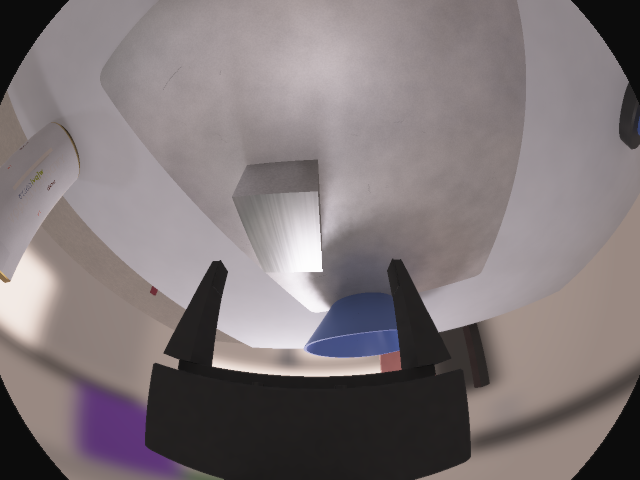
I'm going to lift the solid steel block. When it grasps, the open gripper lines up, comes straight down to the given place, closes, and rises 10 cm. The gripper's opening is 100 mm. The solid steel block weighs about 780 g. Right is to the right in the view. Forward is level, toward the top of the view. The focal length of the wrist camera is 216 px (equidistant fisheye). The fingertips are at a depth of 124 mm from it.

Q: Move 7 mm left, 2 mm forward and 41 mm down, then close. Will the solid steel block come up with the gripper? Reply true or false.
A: true

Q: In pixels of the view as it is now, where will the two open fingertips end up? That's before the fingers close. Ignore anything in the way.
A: (229, 217) and (368, 214)

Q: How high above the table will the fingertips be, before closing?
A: 6 mm

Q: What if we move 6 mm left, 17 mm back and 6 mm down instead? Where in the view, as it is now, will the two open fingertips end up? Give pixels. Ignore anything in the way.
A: (227, 271) and (373, 270)

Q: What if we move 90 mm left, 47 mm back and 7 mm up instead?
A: (157, 296) and (255, 306)

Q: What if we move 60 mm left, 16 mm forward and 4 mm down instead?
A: (145, 244) and (284, 243)

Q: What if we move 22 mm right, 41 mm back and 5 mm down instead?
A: (272, 291) and (401, 287)
